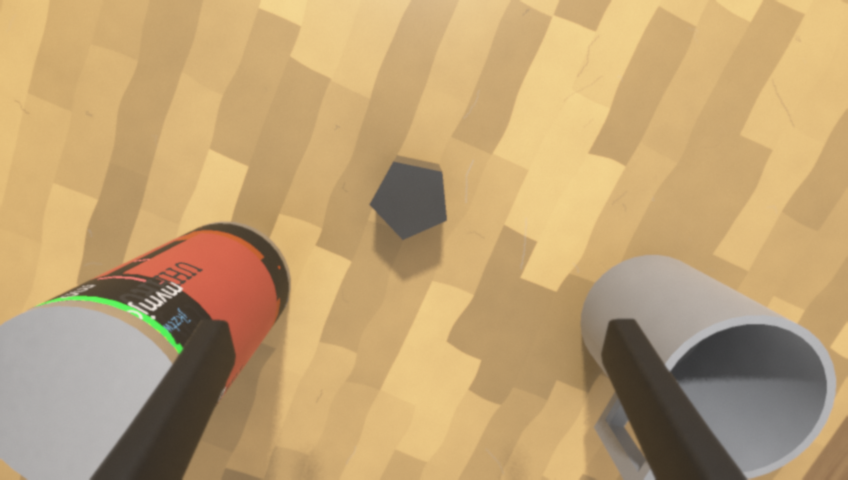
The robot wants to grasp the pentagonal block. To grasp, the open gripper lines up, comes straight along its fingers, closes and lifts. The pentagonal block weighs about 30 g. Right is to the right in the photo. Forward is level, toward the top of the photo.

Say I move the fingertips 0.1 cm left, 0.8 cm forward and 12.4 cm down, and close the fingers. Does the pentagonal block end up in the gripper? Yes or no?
Yes

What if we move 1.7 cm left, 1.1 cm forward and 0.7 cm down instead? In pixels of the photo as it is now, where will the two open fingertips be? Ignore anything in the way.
[170, 287] and [531, 287]

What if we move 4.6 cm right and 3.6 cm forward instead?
[423, 192] and [821, 192]
